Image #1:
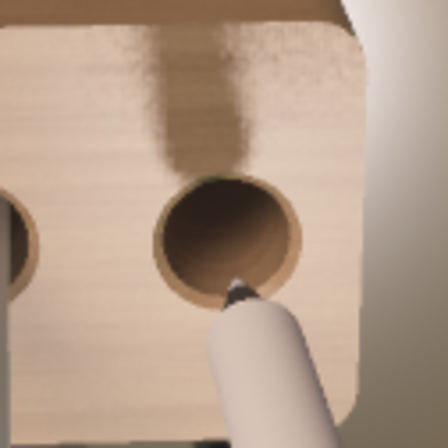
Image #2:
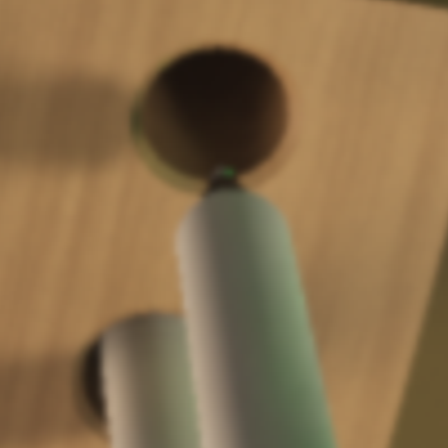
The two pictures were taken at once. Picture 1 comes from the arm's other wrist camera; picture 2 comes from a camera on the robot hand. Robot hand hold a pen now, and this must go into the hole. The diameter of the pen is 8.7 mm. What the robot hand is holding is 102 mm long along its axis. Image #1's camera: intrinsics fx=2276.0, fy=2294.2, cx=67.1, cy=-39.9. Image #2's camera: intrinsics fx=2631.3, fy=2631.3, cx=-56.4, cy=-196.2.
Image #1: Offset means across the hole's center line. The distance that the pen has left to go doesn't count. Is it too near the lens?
Yes
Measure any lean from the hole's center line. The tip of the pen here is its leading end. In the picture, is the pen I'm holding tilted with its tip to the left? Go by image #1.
Yes
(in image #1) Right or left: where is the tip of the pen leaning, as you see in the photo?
left
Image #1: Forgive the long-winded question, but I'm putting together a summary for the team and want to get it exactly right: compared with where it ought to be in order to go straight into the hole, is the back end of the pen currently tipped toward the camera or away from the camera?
Toward
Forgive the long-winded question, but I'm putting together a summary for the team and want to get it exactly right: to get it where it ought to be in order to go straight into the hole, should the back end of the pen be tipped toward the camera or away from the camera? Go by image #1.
Away
